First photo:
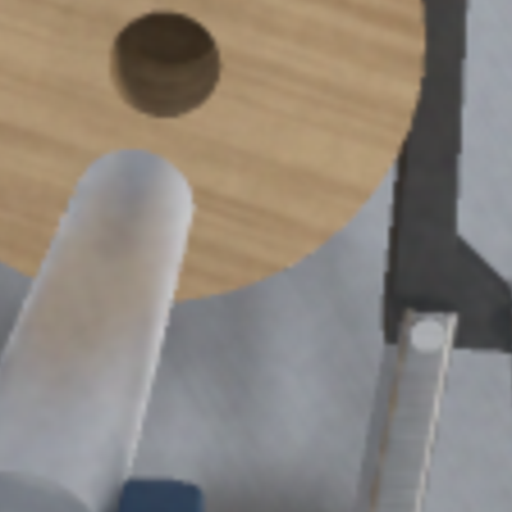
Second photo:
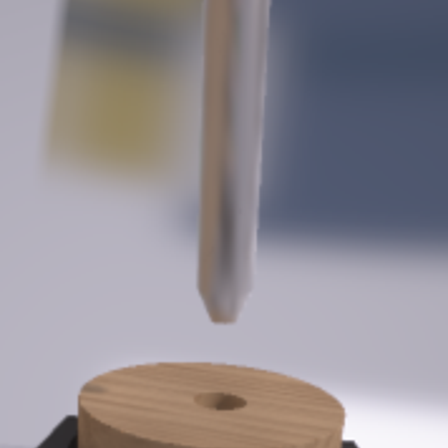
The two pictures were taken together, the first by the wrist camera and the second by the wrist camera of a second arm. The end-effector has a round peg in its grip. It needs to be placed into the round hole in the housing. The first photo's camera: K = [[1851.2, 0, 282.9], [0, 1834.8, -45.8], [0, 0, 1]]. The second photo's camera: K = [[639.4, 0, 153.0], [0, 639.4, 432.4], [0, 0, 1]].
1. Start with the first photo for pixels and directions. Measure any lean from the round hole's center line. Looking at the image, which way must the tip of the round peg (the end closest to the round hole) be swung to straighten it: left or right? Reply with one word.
left

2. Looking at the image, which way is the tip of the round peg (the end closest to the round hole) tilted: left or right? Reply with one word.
right

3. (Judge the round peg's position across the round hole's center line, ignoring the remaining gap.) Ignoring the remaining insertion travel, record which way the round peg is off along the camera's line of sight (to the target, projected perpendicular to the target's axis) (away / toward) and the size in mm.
Away, 7.3 mm

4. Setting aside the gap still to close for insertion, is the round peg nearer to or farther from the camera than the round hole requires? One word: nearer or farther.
farther
